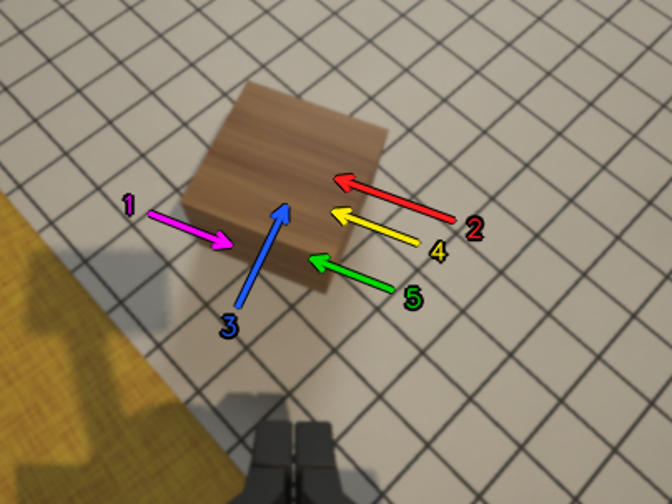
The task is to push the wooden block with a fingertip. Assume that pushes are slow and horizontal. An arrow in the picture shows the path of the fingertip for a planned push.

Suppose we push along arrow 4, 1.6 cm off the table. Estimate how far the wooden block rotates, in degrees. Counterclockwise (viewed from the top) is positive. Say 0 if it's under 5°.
0
